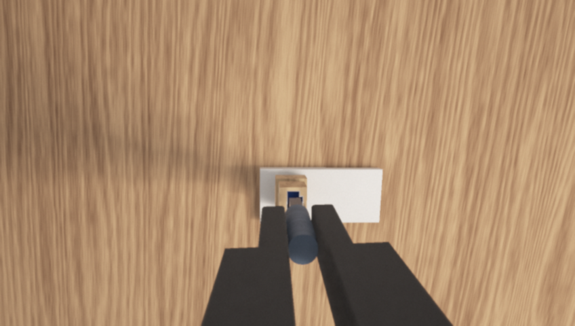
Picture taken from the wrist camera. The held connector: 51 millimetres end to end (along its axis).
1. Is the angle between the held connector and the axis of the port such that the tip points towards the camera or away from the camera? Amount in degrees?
Towards, 2.2°
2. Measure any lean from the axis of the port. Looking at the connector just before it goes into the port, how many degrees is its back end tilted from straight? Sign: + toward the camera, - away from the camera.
-2.2°
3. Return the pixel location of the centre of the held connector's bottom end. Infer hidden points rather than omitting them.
(294, 207)
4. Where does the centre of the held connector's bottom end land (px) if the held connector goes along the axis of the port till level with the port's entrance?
(293, 201)
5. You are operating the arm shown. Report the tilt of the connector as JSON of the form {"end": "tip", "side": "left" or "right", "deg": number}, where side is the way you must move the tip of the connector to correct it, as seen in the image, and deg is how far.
{"end": "tip", "side": "left", "deg": 1.8}
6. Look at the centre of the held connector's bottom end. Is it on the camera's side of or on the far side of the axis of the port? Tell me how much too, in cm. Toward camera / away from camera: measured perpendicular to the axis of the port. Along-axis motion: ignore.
0.00 cm
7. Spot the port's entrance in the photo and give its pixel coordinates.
(293, 201)
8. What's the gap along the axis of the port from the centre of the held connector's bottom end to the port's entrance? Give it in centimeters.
1.19 cm
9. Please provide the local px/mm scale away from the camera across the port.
1.5
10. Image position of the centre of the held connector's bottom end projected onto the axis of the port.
(294, 207)
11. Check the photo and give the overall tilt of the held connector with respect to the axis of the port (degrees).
2.8°
